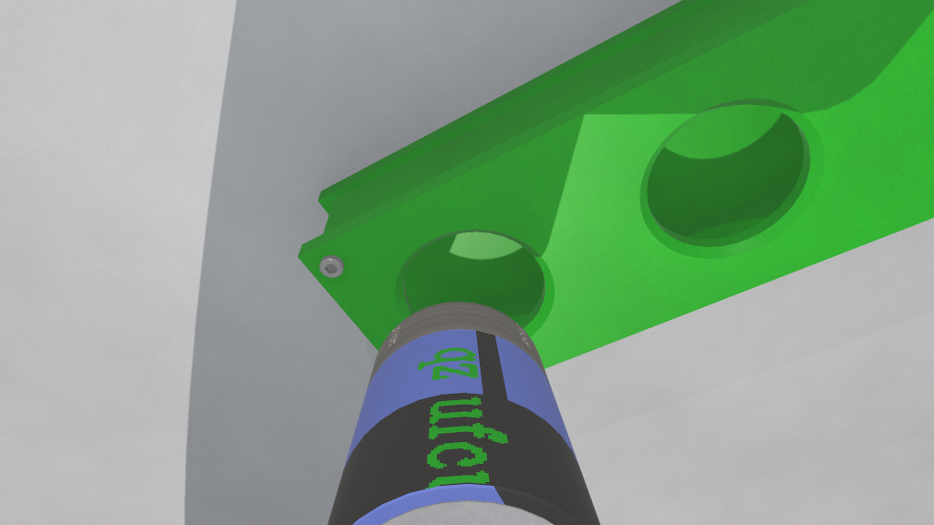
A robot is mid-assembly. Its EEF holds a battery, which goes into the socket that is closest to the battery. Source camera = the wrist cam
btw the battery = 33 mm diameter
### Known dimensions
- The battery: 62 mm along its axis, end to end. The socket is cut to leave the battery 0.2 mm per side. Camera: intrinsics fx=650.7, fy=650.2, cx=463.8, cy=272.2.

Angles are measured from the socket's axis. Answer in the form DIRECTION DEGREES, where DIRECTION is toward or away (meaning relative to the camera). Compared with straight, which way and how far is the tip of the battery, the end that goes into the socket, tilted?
away 21
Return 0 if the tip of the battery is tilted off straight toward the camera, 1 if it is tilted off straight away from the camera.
1
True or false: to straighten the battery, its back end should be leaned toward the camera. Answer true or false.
false
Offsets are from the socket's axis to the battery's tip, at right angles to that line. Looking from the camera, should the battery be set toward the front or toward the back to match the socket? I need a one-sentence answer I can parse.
It should be set toward the back.
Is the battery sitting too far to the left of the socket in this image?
Yes
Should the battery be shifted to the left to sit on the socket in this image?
No
